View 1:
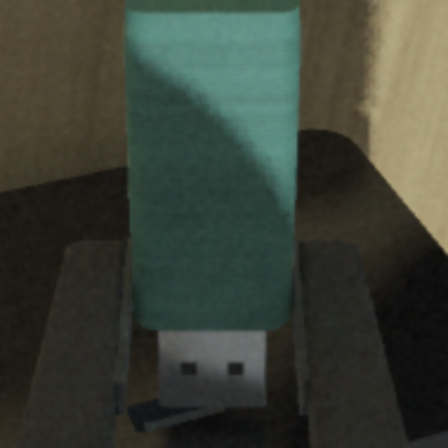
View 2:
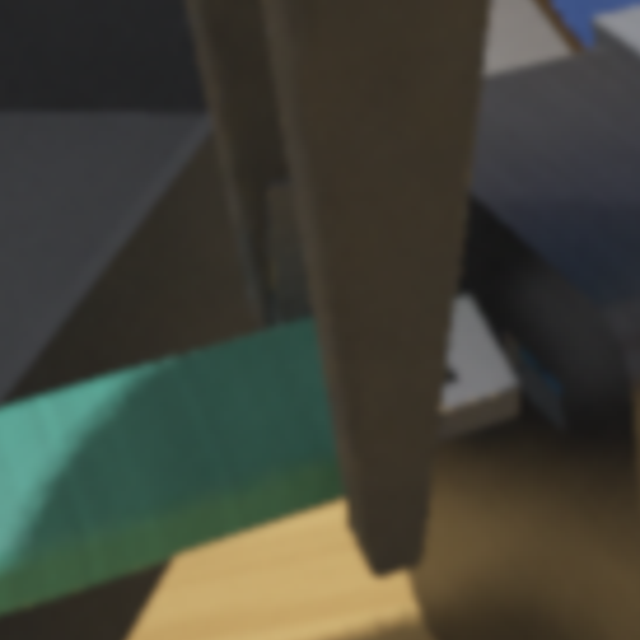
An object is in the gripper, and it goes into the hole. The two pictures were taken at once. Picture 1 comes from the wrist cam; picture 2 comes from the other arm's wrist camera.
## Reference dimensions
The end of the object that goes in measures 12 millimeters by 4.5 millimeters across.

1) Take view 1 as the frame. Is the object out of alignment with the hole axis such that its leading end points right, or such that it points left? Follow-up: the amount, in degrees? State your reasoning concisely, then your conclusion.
Leading end at (212, 395)
30 mm back along its center line: (212, 169)
If it were straight, that would be at (205, 177)
The difference has a component of 7.0 px right
At about 9.66 px/mm, that's 7.0 / 9.66 = 0.7 mm
Its back end leans asin(0.7 / 30) = 1° that way, so its leading end points left
So: Left, 1 degree
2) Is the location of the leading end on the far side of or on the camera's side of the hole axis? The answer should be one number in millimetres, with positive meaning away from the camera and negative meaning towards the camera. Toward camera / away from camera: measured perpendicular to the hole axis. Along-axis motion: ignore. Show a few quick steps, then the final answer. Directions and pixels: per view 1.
View 1: leading end at (212, 395), hole at (181, 407)
View 2: leading end at (494, 354), hole at (532, 379)
Let g be the gap along the axis, d the offset away from view 1's camera, and s the offset to the right in view 1
s ≈ 3.6 mm
In view 1 it looks 1.1 mm out along the axis: 0.74 g + 0.67 d - 0.01 s = 1.1
In view 2 it looks -3.2 mm across the axis (down is positive): 0.64 d - 0.77 s = -3.2
Solving: g = 2.1 mm, d = -0.7 mm
So: -0.7
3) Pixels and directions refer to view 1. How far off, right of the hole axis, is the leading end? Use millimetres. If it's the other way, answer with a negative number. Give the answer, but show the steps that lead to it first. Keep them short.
Leading end at (212, 395), hole at (181, 407)
Gap along the axis ≈ 2.2 mm
Pushed straight in, it lands at (212, 410)
Its miss has a component of 30.7 px right
Scale that way ≈ 8.62 px/mm
Offset = 30.7 / 8.62 = 3.6 mm
So: +3.6
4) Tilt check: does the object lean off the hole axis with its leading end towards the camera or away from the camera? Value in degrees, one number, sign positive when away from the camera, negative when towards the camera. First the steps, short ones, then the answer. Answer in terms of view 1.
Leading end at (212, 395)
30 mm back along its center line: (212, 169)
If it were straight, that would be at (205, 177)
The difference has a component of 8.6 px away from the camera
At about 5.3 px/mm, that's 8.6 / 5.3 = 1.6 mm
Its back end leans asin(1.6 / 30) = 3° that way, so its leading end points towards the camera
So: -3
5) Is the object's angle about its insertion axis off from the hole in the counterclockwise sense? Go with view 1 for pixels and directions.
No.
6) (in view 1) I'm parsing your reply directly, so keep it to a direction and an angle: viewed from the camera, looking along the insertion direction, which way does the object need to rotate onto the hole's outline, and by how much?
counterclockwise 20°
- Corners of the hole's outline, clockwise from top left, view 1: (124, 406), (224, 381), (239, 407), (137, 434)
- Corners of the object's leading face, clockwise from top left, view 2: (469, 293), (520, 384), (519, 416), (469, 325)
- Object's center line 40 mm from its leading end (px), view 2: (59, 491)
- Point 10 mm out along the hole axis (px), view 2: (431, 409)
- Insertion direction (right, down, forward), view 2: [0.87, -0.23, 0.44]
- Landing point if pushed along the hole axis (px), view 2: (516, 347)
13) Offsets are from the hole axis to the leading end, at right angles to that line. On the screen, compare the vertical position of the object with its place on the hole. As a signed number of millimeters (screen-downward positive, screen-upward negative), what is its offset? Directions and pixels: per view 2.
-3.2 mm
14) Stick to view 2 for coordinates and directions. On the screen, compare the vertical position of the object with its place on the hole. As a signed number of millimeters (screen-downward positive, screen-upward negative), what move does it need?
+3.2 mm
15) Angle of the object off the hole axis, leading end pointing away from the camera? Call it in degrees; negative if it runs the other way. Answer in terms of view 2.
-3
